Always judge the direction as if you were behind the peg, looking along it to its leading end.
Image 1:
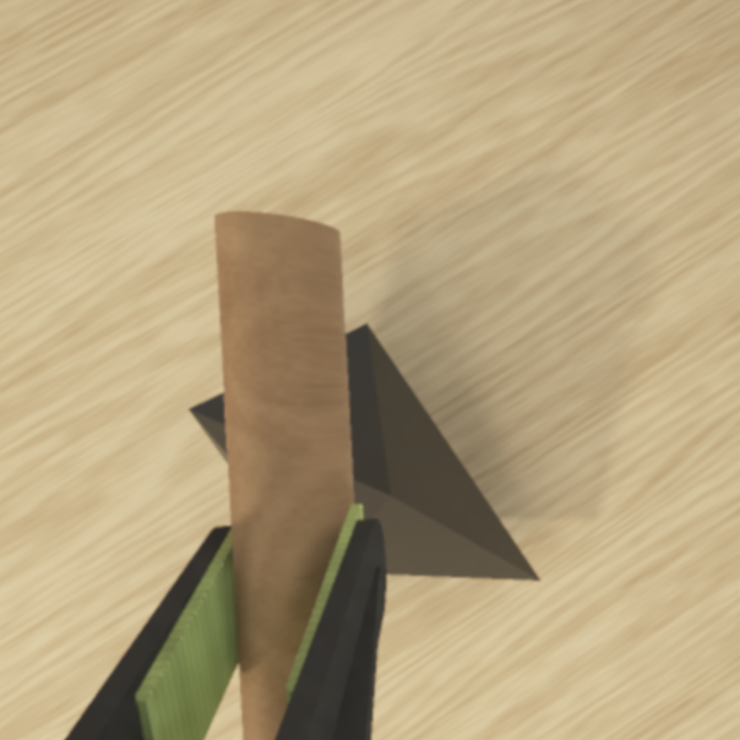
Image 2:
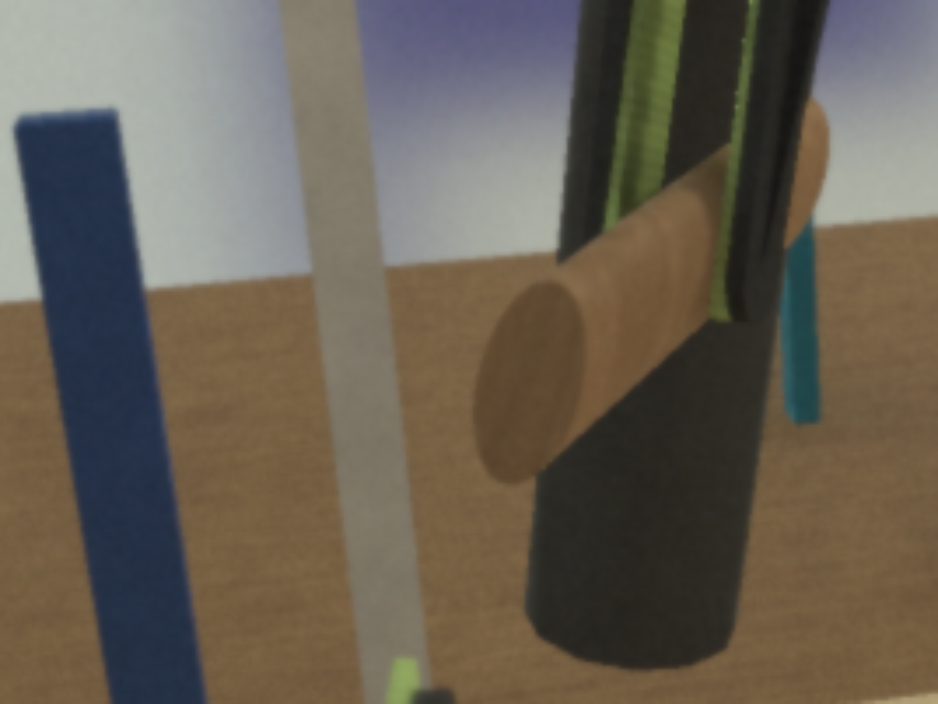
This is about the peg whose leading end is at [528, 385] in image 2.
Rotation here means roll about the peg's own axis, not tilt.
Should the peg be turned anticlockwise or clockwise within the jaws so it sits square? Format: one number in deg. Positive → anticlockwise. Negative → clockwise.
-16.7
